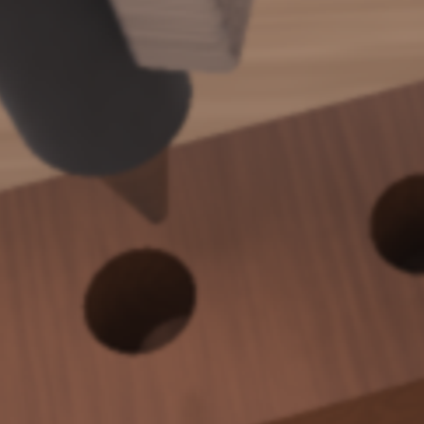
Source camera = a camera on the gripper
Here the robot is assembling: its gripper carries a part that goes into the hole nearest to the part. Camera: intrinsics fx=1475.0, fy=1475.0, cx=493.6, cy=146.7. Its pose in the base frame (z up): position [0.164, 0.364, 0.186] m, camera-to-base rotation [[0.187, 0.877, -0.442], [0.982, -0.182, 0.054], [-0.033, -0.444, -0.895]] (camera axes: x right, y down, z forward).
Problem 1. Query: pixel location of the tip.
(156,213)
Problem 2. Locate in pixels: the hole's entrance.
(140,300)
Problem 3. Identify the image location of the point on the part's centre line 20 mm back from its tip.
(115,123)
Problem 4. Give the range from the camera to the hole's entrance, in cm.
17.8 cm
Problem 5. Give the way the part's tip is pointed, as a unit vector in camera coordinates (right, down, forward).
[0.00, 0.48, 0.88]
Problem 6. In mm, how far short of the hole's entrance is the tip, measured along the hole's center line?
14.3 mm
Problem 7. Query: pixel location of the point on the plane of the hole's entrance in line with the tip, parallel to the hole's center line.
(185,262)
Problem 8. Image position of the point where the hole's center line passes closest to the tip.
(107,253)
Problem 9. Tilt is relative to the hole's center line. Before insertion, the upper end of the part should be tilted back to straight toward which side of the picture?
Left
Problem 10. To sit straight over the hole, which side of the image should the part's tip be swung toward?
Right
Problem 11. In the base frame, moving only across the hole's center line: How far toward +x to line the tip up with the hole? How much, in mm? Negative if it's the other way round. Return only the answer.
+3.6
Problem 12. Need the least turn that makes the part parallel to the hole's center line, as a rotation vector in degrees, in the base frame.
[2, 2, 0]
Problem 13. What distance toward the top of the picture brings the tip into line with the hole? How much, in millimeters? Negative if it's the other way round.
-4.6
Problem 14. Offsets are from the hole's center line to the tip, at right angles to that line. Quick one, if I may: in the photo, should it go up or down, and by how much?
Down, 4.6 mm
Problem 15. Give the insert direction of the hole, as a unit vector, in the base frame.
[0.00, 0.00, -1.00]
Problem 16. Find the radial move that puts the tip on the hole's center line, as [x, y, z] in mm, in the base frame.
[3.6, -5.7, 0.0]
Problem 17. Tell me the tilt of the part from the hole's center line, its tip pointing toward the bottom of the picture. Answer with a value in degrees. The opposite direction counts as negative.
+2
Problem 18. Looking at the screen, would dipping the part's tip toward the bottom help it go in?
No
